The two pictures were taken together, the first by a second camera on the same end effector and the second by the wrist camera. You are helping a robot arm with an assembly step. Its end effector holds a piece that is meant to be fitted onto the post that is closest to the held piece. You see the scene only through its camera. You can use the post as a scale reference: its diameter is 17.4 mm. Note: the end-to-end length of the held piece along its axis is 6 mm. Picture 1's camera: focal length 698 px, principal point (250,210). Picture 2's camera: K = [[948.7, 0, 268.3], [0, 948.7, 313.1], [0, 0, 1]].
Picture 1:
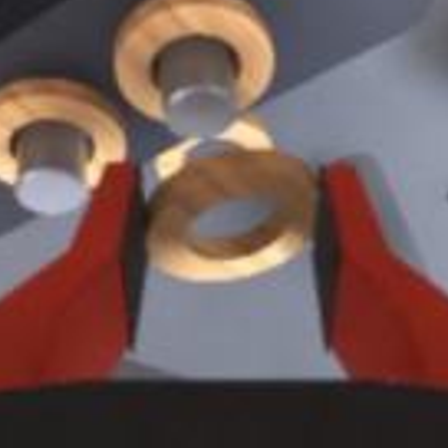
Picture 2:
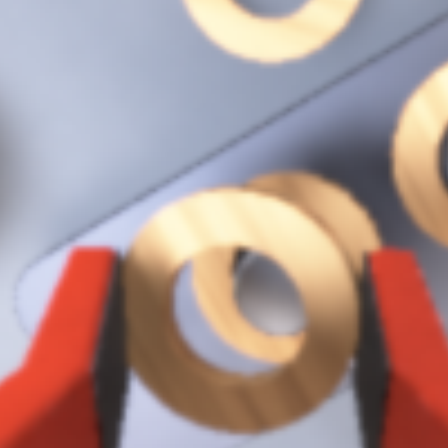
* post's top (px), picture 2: (280,291)
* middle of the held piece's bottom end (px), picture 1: (230,206)
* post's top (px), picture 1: (201,116)
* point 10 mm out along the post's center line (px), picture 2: (274,306)
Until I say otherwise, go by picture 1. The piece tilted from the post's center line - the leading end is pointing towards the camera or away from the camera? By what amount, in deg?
towards, 1°
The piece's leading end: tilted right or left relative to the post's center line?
left
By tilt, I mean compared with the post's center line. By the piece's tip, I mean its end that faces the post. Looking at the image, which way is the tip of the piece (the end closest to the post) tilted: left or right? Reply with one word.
left
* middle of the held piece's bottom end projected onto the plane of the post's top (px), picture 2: (258,272)
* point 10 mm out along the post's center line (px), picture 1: (206,150)
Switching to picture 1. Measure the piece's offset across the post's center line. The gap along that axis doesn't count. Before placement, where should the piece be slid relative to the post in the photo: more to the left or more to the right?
It should be slid more to the left.
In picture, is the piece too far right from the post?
Yes
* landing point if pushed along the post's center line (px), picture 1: (219,126)
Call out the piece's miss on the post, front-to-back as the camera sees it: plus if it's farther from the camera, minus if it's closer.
+4 mm
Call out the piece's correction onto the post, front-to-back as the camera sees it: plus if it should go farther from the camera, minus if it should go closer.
-4 mm
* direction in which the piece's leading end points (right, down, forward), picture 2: [0.20, -0.26, 0.95]
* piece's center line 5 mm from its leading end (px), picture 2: (235,314)
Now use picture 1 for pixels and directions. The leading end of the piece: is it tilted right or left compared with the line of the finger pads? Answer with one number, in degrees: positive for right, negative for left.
-13
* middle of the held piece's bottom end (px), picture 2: (242,306)
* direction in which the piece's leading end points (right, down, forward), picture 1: [-0.23, -0.79, 0.57]
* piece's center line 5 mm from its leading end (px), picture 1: (236,226)
